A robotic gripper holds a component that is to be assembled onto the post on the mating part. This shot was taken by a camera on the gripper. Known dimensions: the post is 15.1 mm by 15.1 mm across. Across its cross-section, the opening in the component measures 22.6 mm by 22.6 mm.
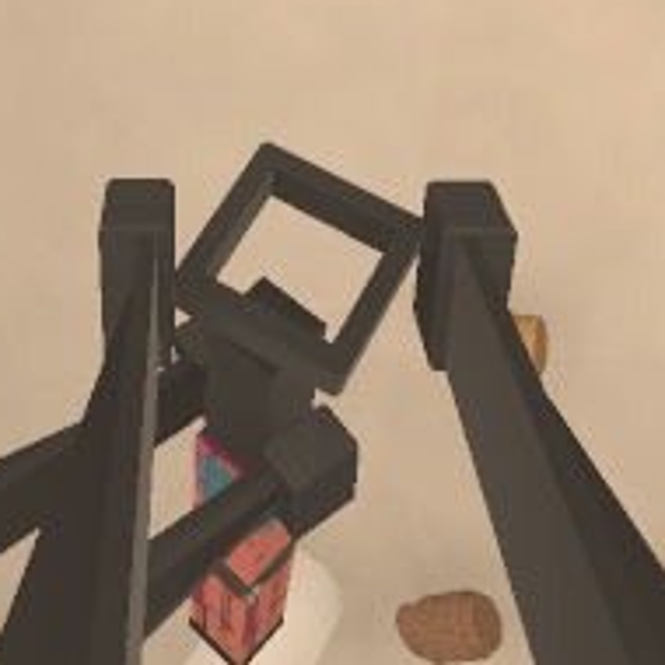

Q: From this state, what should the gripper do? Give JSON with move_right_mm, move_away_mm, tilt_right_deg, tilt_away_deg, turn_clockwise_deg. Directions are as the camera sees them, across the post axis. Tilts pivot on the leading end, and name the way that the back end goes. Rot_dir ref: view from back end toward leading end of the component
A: {"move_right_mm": -4.1, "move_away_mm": 2.3, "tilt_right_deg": -1, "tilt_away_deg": 11, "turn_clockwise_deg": 12}

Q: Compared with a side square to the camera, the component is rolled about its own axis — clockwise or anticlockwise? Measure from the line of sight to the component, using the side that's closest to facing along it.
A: clockwise

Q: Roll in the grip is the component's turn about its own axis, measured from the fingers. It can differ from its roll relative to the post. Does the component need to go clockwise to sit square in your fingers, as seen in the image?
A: No
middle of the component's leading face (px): [297, 277]
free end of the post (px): [267, 324]
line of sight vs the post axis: 34°
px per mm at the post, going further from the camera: 4.7
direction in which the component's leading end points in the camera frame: [0.02, 0.58, 0.82]
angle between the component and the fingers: 60°
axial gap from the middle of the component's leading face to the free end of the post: 18 mm
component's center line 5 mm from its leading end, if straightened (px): [299, 258]
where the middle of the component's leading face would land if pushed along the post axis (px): [288, 338]
